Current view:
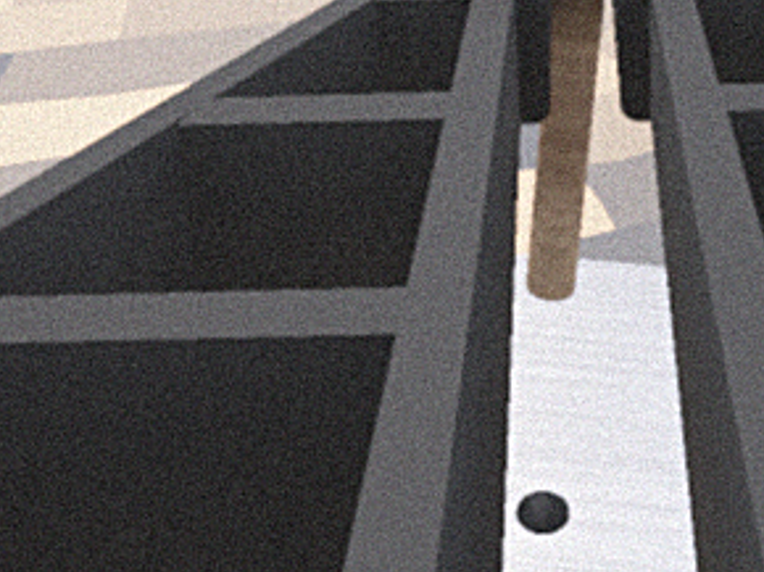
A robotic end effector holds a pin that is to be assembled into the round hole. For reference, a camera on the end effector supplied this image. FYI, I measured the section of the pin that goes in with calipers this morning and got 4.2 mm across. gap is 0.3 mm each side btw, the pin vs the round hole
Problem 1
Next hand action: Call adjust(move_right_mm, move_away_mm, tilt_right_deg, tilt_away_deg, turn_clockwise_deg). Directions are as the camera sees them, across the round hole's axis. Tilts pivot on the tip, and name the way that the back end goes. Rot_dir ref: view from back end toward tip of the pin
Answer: adjust(-0.3, -0.4, -4, 0, 0)
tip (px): (550, 285)
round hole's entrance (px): (542, 512)
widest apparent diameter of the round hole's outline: 55 px
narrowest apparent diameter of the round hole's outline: 45 px
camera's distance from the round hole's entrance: 13.0 cm
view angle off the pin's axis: 53°
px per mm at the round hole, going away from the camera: 9.4
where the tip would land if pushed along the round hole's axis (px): (546, 508)
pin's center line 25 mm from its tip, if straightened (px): (555, 7)
